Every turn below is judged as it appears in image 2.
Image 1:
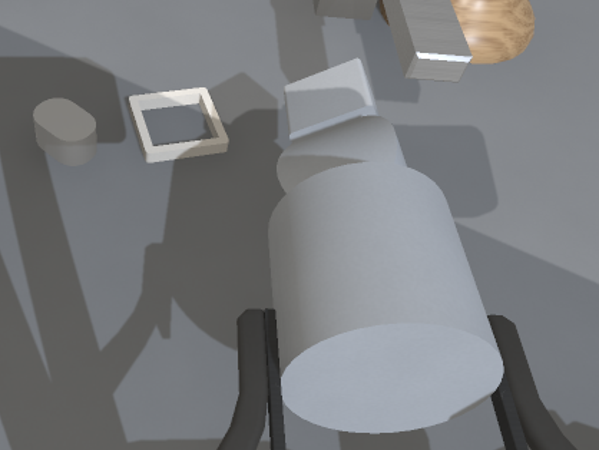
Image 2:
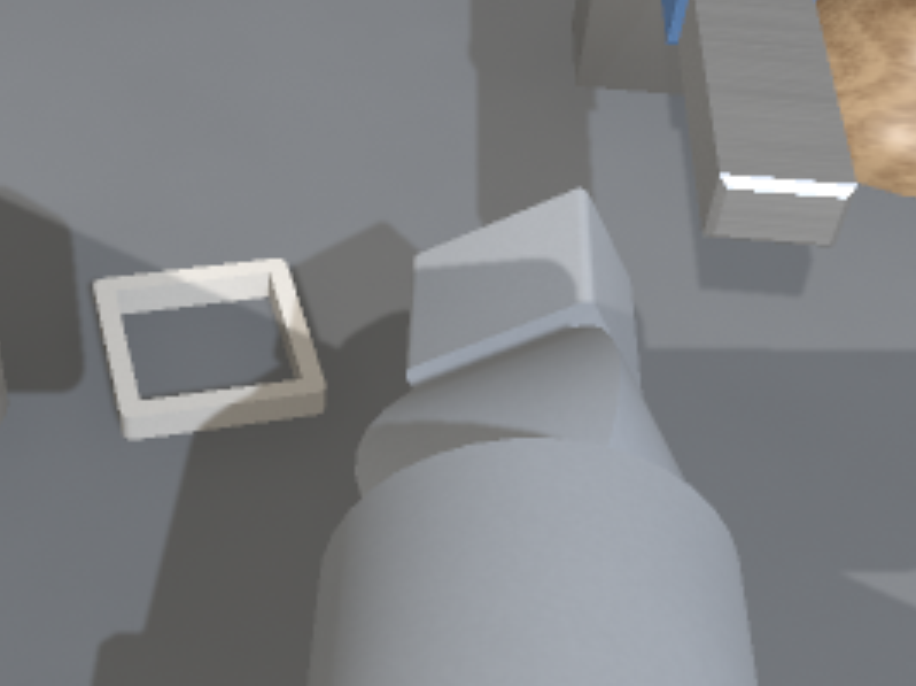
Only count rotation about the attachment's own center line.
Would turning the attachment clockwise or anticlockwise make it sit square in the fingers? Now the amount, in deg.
27.4° clockwise
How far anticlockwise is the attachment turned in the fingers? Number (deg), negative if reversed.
27.4
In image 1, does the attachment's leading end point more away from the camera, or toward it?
Away
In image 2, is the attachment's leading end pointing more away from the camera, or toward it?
Away
